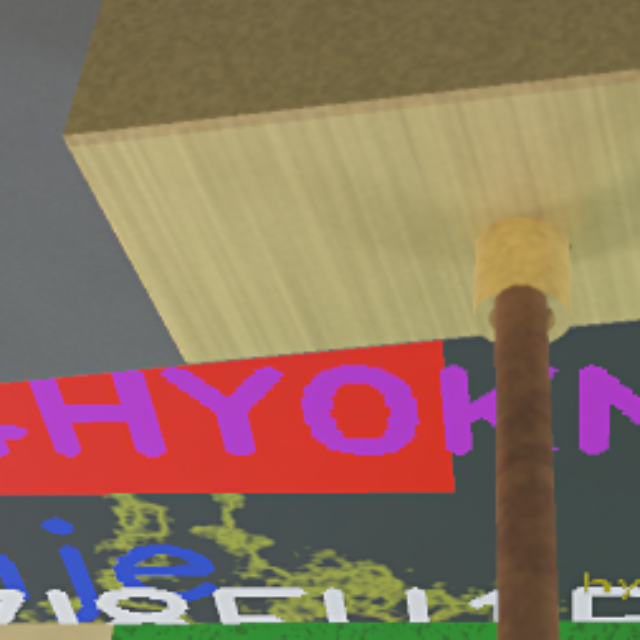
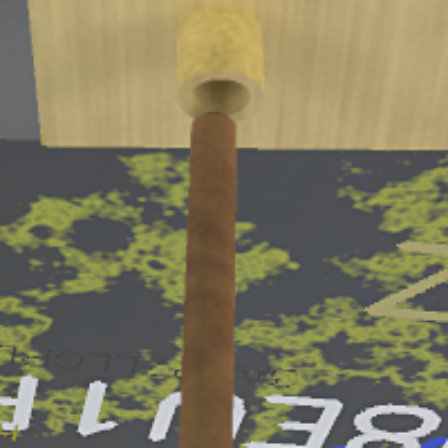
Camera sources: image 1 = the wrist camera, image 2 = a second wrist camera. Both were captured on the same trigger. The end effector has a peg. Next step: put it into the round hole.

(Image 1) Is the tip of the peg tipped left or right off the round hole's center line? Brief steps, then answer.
Tip at (520, 295)
20 mm back along its center line: (526, 527)
If it were straight, that would be at (518, 528)
The difference has a component of 7.6 px right
At about 13.99 px/mm, that's 7.6 / 13.99 = 0.5 mm
Its tail end leans asin(0.5 / 20) = 1° that way, so its tip points left
Answer: Left

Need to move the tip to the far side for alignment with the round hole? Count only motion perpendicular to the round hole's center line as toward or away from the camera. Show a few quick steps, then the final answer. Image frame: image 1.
Image 1: tip at (520, 295), round hole at (521, 319)
Image 2: tip at (214, 121), round hole at (220, 97)
Let g be the gap along the axis, d the offset away from image 1's camera, and s the offset to the right in image 1
s ≈ -0.1 mm
In image 1 it looks -1.9 mm out along the axis: 0.82 g + 0.57 d = -1.9
In image 2 it looks 2.2 mm out along the axis: 0.81 g - 0.57 d - 0.12 s = 2.2
Solving: g = 0.2 mm, d = -3.6 mm
Answer: Yes
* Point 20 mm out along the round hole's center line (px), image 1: (519, 550)
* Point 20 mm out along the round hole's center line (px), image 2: (222, 303)
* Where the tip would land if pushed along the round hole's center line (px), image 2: (214, 120)
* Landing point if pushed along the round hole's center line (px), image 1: (520, 293)
